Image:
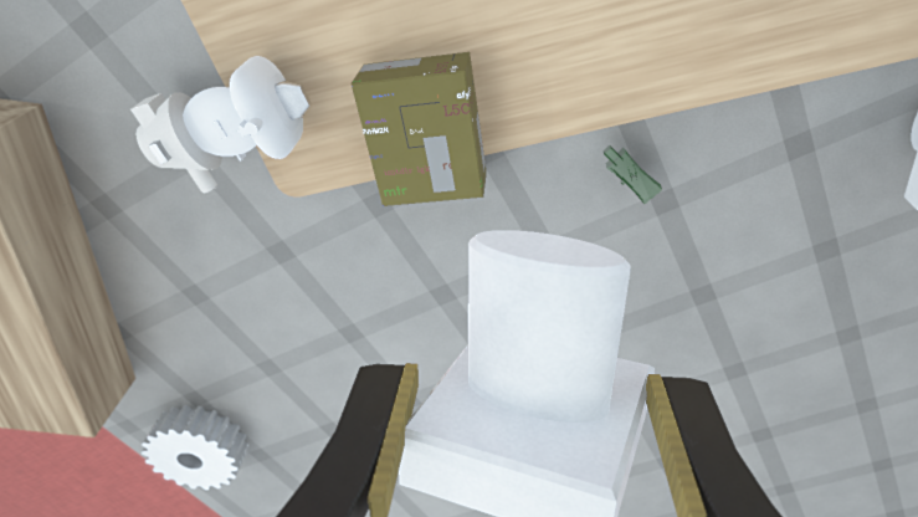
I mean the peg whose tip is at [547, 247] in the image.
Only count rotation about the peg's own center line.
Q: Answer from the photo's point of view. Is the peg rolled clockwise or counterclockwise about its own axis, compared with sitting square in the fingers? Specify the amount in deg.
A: Clockwise, 19°

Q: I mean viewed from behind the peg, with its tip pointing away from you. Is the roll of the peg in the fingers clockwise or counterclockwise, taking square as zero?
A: Counterclockwise

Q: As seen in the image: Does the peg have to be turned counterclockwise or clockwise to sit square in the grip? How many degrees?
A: Counterclockwise, 19°
